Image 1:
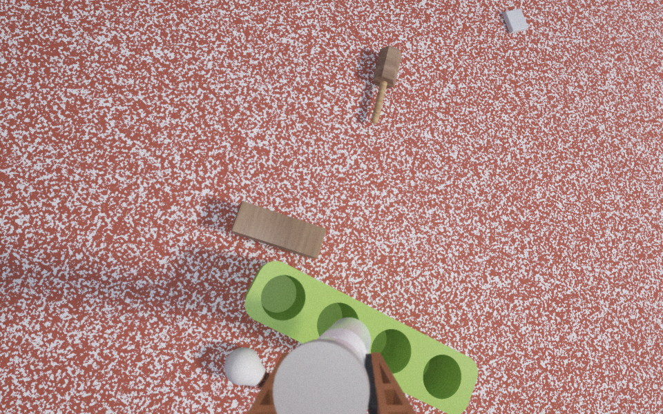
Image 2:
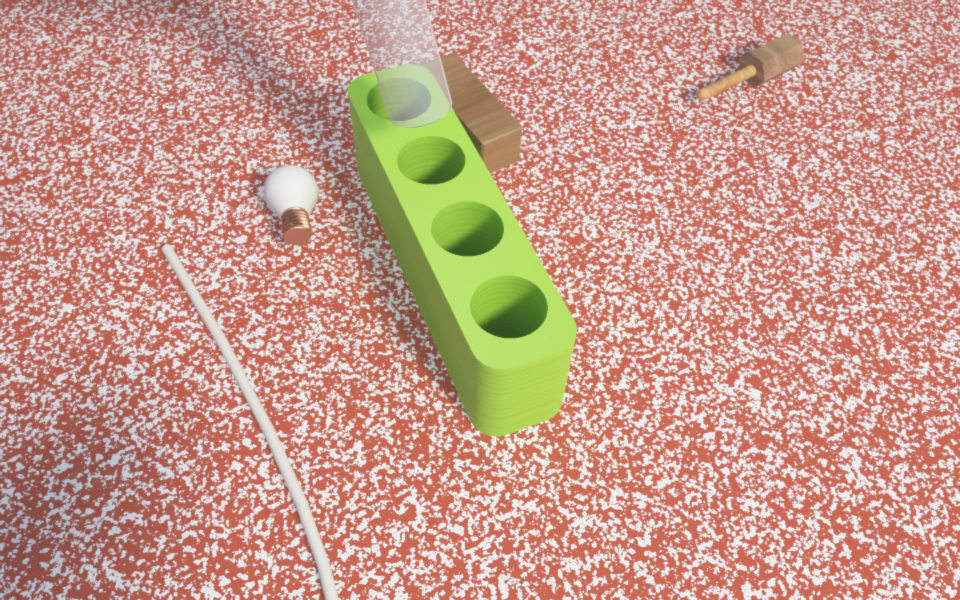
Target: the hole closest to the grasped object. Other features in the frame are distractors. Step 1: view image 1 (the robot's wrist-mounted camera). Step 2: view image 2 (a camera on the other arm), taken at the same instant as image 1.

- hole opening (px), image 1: (338, 324)
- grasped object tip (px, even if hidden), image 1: (349, 339)
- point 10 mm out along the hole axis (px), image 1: (342, 327)
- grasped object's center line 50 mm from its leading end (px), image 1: (339, 357)
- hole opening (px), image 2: (431, 159)
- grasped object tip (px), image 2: (421, 112)
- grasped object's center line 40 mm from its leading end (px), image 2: (391, 8)
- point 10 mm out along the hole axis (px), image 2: (430, 141)
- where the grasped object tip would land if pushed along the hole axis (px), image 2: (423, 165)
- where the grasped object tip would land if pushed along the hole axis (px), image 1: (338, 331)

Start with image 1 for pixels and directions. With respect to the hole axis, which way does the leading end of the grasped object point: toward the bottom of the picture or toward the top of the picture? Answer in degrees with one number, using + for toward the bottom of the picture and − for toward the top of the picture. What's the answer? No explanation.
1.4

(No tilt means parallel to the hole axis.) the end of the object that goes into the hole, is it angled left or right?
right

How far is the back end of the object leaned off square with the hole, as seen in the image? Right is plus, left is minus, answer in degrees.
-19.7°

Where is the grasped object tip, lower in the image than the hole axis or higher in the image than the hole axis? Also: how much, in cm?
lower, 0.4 cm

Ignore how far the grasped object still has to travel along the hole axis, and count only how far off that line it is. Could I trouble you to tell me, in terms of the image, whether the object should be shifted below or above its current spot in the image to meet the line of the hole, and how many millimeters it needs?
Above, 4 mm

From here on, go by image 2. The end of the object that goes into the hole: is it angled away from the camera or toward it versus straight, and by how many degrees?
Toward the camera, 15.1°
